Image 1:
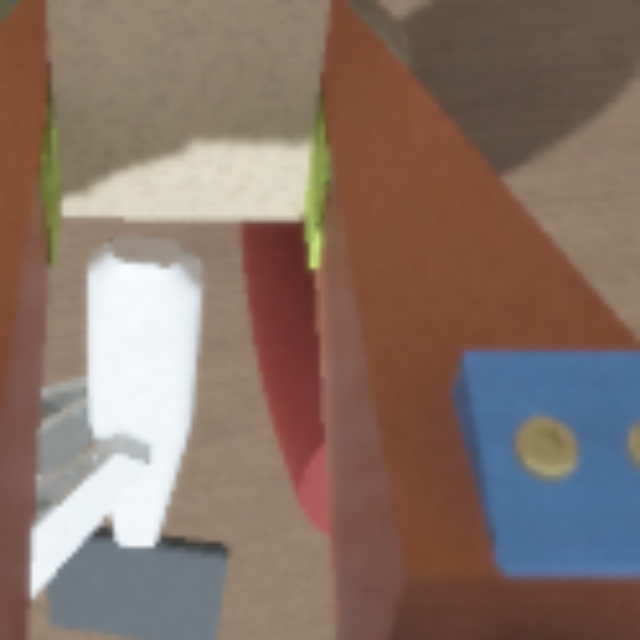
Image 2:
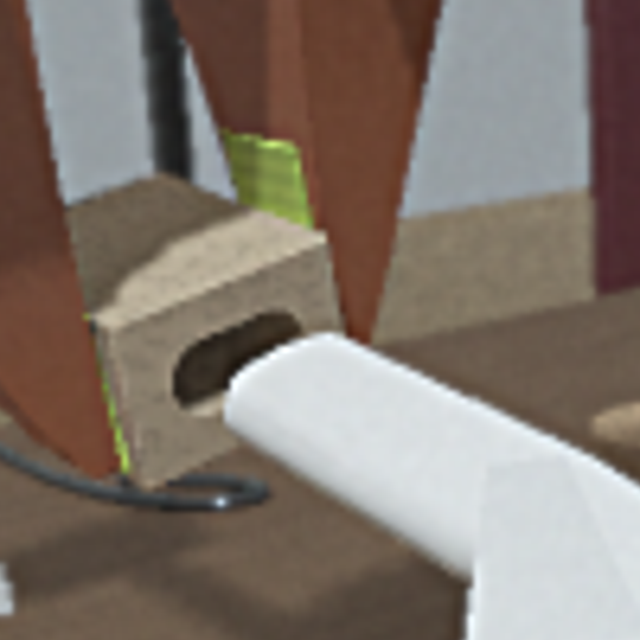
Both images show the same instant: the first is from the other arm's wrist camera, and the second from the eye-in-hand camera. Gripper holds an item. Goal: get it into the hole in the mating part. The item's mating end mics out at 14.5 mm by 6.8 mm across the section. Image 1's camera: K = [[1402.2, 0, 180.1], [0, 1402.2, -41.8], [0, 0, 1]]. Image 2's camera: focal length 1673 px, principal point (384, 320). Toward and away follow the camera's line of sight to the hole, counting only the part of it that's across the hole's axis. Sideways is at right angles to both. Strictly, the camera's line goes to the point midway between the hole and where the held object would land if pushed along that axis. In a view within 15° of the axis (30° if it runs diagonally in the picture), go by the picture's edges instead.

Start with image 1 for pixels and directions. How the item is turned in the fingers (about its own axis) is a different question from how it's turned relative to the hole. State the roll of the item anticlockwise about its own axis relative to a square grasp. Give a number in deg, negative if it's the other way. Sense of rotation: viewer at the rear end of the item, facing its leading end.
7
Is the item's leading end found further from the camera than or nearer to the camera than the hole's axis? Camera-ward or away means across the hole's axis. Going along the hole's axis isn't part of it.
Nearer
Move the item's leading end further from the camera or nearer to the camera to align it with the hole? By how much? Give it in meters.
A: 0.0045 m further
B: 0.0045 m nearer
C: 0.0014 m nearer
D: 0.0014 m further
A
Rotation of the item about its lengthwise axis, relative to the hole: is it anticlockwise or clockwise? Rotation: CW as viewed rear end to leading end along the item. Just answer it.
Anticlockwise
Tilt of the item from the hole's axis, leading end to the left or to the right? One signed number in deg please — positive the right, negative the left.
1
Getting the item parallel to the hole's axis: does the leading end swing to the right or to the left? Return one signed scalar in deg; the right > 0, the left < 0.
-1
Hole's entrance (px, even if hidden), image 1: (182, 152)
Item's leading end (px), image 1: (146, 250)
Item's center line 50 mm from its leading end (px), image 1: (139, 446)
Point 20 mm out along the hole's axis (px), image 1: (179, 249)
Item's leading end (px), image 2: (268, 376)
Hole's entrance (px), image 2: (239, 362)
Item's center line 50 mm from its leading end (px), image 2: (621, 569)
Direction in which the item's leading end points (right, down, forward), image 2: [-0.56, -0.25, 0.79]
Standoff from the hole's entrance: 0.0136 m
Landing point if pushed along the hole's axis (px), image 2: (197, 339)
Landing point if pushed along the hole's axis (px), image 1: (145, 183)
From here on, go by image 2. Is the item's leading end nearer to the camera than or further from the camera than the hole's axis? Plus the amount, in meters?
Nearer, 0.0061 m
